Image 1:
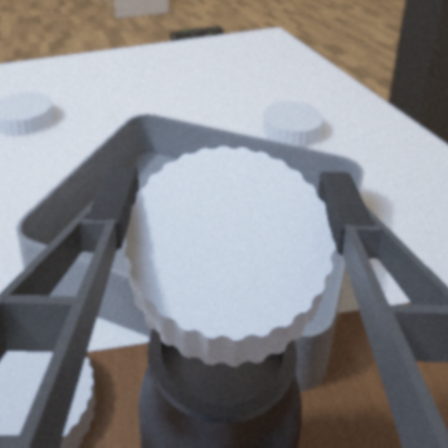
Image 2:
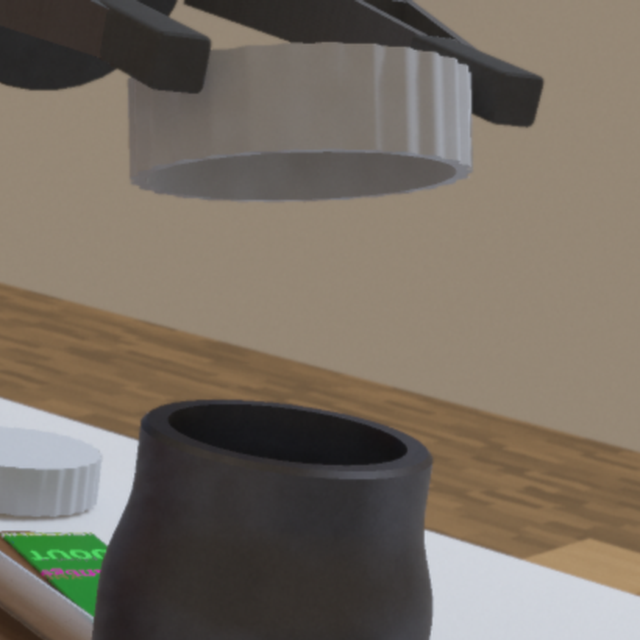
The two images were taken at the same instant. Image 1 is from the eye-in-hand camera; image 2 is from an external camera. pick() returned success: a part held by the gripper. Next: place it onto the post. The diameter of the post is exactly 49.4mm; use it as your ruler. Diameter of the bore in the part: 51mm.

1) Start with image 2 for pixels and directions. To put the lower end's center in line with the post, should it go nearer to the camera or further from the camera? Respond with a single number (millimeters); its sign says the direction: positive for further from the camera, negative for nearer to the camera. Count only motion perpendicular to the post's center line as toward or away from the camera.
-4.2
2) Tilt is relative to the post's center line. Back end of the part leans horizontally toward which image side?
Left
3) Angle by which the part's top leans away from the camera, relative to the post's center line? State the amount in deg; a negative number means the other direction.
+14
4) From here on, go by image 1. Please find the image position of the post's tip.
(222, 342)
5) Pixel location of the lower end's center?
(227, 258)
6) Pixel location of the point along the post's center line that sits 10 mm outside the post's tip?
(222, 321)
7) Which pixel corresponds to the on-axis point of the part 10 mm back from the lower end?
(228, 240)
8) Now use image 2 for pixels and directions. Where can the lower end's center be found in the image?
(301, 177)
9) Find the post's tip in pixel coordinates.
(287, 433)
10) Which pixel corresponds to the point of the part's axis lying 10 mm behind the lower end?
(299, 117)
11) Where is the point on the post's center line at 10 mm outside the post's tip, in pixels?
(295, 374)
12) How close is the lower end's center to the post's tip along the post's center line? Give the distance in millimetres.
42.0 mm
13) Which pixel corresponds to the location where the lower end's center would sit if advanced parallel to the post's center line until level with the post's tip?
(268, 425)
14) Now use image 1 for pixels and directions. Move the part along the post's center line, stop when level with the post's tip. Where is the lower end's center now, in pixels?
(223, 358)
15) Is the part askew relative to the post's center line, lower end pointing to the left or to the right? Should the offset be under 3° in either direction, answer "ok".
ok
